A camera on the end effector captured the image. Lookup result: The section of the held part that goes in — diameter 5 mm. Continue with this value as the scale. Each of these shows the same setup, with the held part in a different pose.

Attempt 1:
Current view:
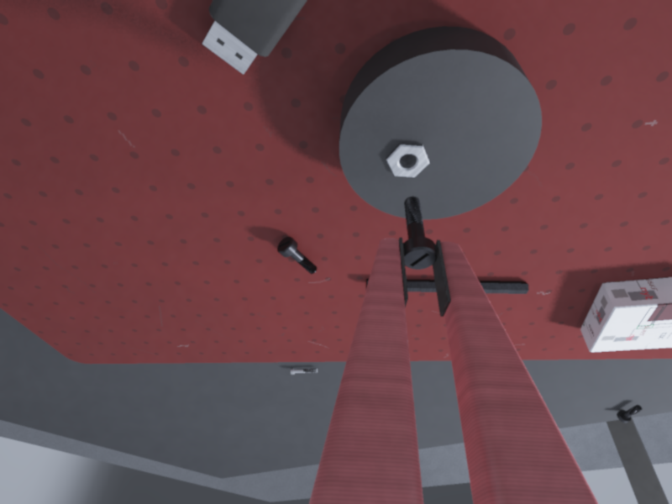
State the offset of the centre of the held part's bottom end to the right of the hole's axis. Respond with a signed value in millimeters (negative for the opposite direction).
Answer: -0.4

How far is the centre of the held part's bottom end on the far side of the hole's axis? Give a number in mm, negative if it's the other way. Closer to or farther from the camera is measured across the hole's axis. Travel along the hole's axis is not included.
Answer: 1.4
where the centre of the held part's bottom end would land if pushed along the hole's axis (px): x=407, y=165

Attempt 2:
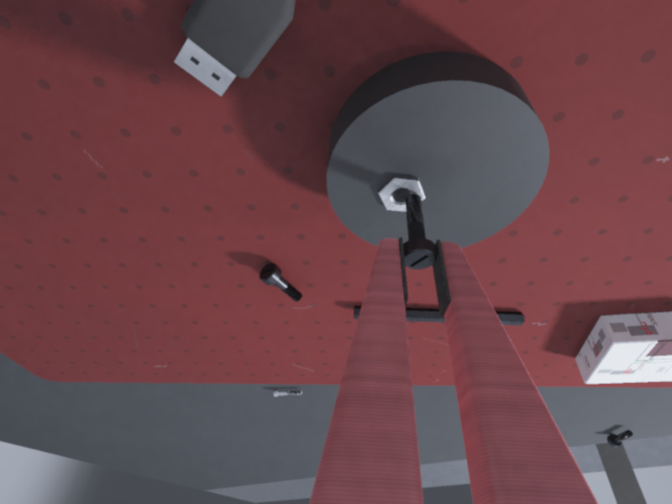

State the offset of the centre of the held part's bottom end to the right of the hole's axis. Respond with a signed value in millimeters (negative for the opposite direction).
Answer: 3.3

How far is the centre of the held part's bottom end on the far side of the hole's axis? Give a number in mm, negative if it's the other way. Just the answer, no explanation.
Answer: 1.3
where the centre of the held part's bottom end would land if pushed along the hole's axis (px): x=413, y=198

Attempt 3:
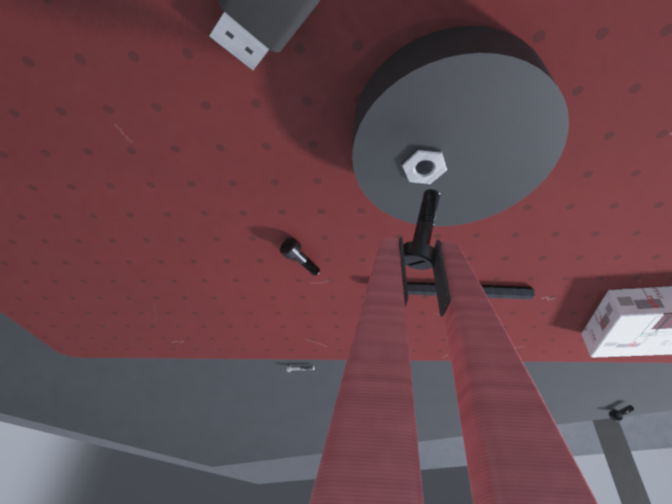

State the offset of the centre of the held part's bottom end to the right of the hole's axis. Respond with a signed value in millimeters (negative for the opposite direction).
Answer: 1.1

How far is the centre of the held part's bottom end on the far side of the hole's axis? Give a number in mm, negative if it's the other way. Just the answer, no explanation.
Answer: -0.7
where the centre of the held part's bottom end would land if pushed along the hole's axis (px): x=427, y=166

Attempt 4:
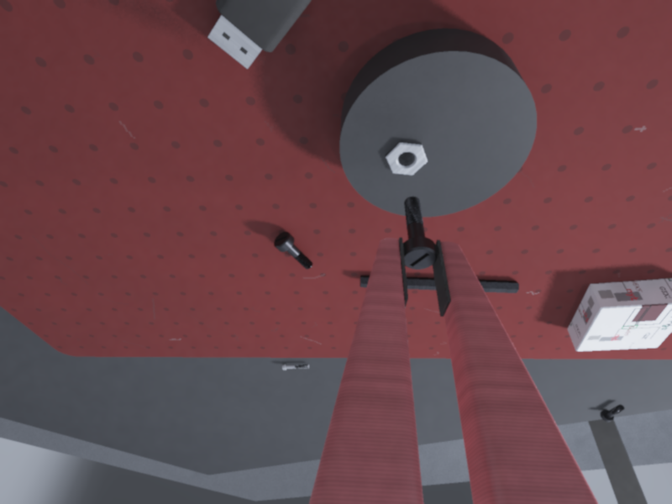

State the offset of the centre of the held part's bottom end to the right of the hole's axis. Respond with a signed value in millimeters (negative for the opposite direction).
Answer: 0.0

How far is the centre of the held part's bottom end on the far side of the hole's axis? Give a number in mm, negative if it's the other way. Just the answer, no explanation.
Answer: 0.0
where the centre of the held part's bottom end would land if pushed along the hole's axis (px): x=406, y=160

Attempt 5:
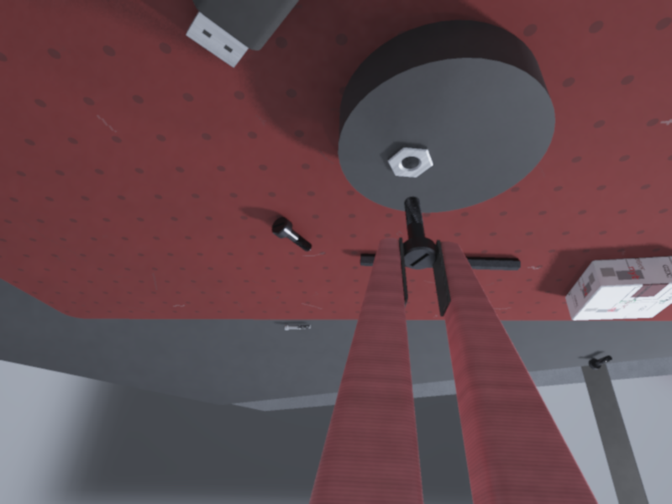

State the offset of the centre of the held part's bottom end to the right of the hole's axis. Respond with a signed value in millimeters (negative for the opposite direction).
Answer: -0.5

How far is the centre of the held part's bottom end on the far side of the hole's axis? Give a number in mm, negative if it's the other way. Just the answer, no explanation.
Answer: 2.7
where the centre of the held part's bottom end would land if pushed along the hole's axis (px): x=409, y=169

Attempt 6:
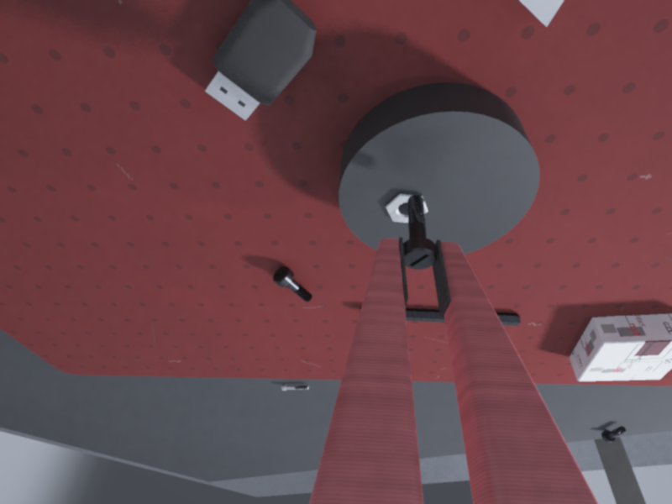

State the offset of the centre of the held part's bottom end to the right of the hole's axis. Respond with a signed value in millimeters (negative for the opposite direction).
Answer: 3.1

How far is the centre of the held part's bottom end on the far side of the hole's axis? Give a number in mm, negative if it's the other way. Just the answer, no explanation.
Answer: -10.0
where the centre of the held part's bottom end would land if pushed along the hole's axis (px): x=413, y=186
